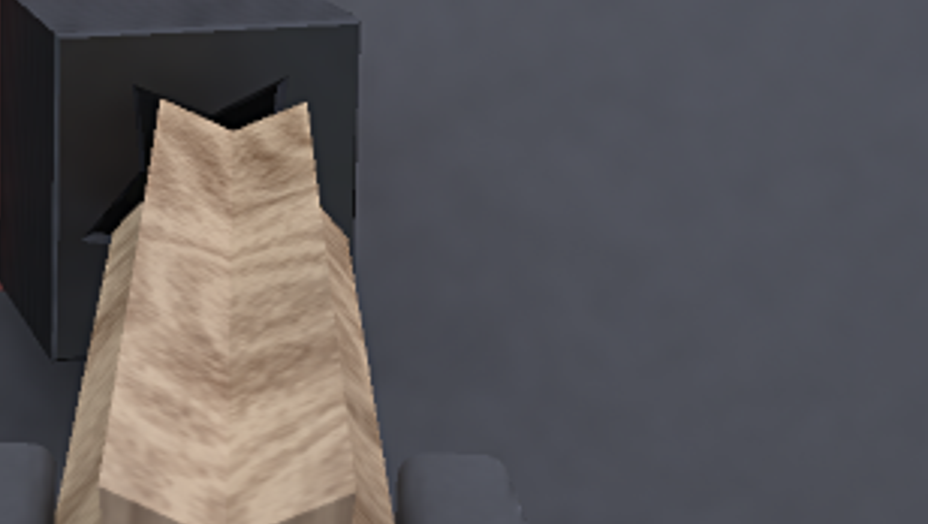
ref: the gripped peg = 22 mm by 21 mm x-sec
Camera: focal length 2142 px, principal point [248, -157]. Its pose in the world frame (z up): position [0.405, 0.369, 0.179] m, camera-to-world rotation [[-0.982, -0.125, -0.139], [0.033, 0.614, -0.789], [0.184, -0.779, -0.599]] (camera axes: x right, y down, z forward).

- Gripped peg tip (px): [231, 198]
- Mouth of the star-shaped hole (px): [209, 189]
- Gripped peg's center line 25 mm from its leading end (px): [229, 282]
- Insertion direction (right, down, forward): [-0.32, -0.12, 0.94]
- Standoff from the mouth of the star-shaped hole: 6.7 mm
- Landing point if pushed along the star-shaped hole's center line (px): [209, 178]
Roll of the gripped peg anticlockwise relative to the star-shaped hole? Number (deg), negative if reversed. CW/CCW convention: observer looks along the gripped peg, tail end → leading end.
0
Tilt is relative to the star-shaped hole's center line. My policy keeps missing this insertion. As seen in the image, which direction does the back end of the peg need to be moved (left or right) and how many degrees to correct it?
Right, 18 degrees
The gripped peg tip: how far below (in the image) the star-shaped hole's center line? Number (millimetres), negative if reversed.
-1.0
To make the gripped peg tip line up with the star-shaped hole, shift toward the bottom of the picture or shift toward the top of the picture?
Down
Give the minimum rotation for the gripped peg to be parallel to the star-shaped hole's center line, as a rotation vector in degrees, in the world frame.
[2, -9, 15]
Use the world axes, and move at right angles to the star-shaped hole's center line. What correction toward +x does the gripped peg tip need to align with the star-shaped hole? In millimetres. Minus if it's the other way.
-0.1
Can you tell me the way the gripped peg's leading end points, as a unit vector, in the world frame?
[-0.12, -0.85, -0.51]
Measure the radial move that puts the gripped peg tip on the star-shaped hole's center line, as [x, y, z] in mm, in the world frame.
[-0.1, 0.5, -0.9]
